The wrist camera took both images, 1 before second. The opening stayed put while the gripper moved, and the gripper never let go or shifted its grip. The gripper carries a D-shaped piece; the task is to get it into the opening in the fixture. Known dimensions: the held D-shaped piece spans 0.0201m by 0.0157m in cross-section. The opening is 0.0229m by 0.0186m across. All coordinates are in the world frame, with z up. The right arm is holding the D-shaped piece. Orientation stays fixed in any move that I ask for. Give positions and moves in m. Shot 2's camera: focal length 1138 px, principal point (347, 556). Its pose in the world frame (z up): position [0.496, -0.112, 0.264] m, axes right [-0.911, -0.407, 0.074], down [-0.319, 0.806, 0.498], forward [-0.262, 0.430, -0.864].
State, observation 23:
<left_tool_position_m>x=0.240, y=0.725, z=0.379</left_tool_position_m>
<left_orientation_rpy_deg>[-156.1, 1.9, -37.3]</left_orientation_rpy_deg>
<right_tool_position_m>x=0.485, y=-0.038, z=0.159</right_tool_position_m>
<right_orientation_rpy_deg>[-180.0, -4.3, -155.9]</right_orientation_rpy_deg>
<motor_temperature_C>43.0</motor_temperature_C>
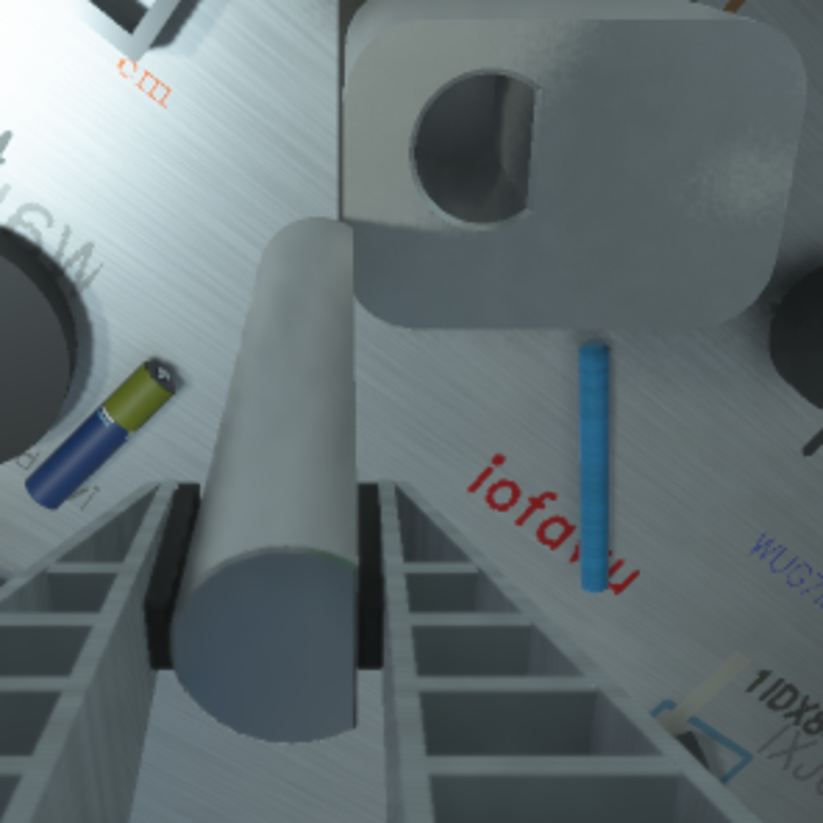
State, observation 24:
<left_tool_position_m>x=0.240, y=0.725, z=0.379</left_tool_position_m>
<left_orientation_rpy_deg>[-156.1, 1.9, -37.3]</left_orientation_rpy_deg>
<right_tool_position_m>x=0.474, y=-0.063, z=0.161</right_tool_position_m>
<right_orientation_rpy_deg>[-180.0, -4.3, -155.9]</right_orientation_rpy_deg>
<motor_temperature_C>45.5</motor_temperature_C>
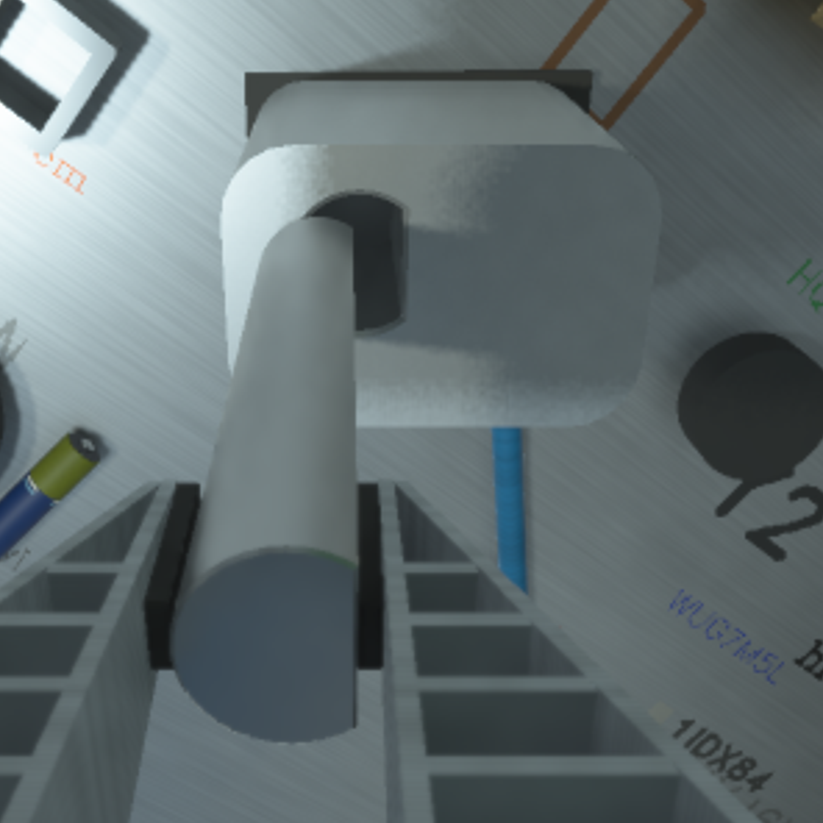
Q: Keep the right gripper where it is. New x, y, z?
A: x=0.474, y=-0.063, z=0.161
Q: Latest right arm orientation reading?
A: [-180.0, -4.3, -155.9]
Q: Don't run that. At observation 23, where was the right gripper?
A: x=0.485, y=-0.038, z=0.159
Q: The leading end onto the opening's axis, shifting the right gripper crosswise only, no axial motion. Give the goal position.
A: x=0.468, y=-0.067, z=0.162
